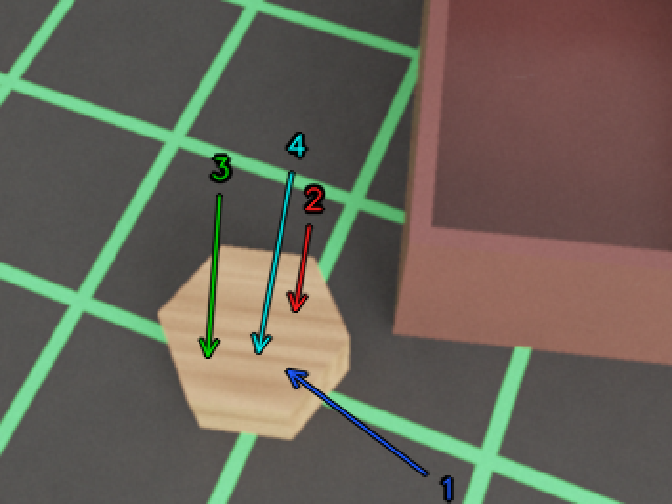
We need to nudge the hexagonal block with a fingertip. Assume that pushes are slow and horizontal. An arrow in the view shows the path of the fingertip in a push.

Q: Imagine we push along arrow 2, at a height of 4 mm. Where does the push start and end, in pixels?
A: From (309, 226) to (295, 310)

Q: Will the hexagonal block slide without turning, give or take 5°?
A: No
